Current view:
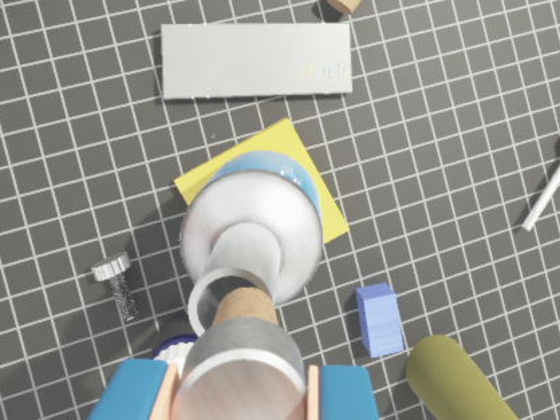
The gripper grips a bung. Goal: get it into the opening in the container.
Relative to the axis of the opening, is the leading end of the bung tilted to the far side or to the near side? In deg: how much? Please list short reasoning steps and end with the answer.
If it were straight, the bung would be seen about 27° from end-on
It's seen about 26° from end-on
Its tail end leans 27 - 26 = 1° to the near side, so its leading end points to the far side
Final answer: far side, 1°
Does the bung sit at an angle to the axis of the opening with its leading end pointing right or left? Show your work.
Leading end at [246, 315]
30 mm back along its center line: [242, 399]
If it were straight, that would be at [225, 402]
The difference has a component of 15.1 px right
At about 5.92 px/mm, that's 15.1 / 5.92 = 2.6 mm
Its tail end leans asin(2.6 / 30) = 5° that way, so its leading end points left
Final answer: left
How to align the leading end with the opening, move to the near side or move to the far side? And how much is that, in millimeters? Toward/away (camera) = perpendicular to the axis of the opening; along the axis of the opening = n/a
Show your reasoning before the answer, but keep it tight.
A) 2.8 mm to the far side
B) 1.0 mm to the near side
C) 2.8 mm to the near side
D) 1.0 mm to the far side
Leading end at [246, 315], opening at [231, 309]
Gap along the axis ≈ 7.0 mm
Pushed straight in, it lands at [249, 301]
Its miss has a component of 11.4 px to the near side
Scale that way ≈ 4.04 px/mm
Offset = 11.4 / 4.04 = 2.8 mm
Final answer: A
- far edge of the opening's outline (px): [222, 341]
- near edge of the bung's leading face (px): [253, 287]
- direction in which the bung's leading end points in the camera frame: [-0.12, -0.04, 0.99]
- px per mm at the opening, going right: 4.1
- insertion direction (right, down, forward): [-0.03, -0.06, 1.00]
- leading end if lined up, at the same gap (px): [226, 323]
